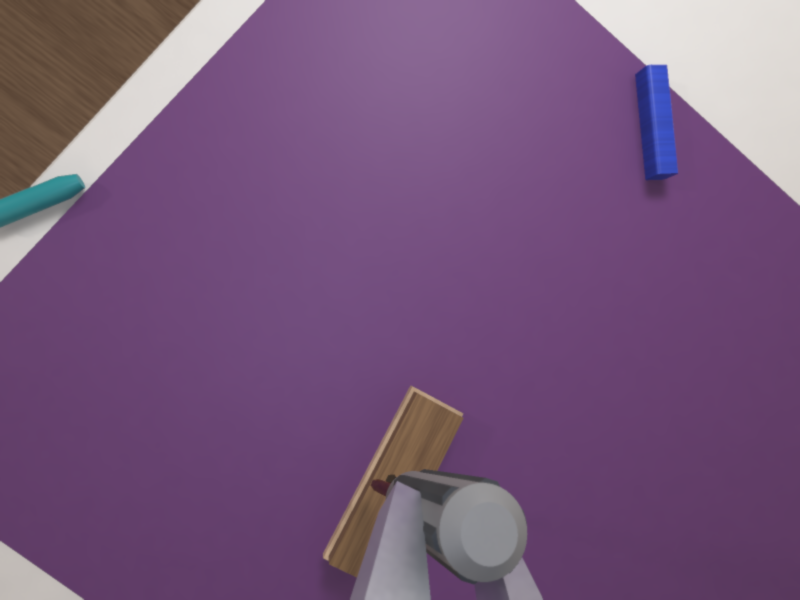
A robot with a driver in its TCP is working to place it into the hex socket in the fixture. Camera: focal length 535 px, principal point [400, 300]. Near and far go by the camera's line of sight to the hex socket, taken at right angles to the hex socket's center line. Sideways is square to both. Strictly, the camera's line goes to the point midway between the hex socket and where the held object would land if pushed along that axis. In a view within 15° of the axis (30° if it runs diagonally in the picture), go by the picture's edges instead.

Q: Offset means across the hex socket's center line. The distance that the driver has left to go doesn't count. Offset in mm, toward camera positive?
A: 5.2 mm
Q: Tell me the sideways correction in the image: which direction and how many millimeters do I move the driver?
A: Right, 6.9 mm
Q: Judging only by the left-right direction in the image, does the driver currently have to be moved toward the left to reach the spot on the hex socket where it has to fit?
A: No
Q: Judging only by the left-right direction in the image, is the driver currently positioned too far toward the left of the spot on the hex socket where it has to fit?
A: Yes
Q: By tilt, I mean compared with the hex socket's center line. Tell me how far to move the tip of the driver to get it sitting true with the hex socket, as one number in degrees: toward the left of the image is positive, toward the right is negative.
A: -6°
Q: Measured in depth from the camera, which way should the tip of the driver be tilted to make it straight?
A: Toward the camera
